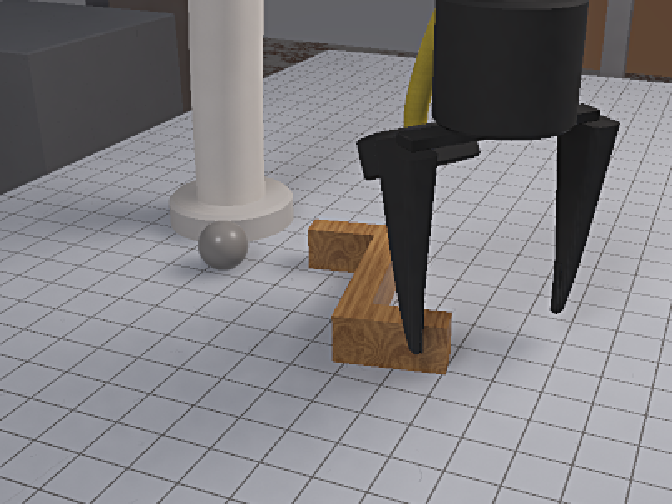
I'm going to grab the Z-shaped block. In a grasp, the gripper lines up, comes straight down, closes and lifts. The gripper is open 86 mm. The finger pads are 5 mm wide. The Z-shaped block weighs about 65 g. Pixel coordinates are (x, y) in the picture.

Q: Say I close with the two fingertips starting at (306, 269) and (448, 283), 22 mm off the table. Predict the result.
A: It's held firmly, and lifts cleanly.
